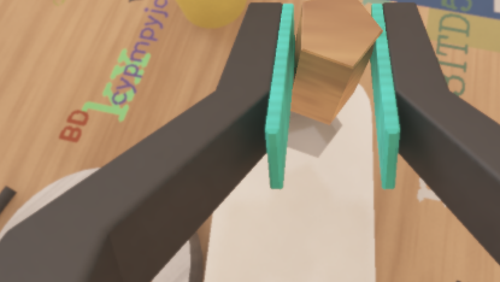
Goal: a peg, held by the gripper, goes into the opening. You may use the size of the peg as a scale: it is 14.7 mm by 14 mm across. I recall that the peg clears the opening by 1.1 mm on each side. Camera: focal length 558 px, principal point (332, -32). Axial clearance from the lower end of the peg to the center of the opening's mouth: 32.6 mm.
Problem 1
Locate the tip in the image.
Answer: (318, 91)
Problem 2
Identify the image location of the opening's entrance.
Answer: (308, 124)
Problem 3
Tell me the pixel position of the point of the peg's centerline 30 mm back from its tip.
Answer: (338, 27)
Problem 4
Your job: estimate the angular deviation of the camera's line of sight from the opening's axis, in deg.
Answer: 18°
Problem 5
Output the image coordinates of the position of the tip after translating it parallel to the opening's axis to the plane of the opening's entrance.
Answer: (320, 137)
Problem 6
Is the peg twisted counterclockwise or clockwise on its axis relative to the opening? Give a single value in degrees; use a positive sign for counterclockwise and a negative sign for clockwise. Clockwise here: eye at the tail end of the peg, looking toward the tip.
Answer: 1
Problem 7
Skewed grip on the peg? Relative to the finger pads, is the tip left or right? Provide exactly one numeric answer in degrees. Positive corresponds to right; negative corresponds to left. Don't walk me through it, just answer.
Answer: -8
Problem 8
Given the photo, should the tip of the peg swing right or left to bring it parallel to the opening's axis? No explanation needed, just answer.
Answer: right
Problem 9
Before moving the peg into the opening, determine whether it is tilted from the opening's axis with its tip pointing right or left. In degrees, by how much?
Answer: left, 8°
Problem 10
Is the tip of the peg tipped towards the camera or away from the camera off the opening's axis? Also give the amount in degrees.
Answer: away, 1°
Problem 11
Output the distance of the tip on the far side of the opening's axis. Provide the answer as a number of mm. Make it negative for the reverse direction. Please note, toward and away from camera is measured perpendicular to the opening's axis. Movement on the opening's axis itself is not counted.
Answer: -4
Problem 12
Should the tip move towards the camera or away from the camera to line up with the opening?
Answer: away
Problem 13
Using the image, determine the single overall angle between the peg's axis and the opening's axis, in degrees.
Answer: 8°
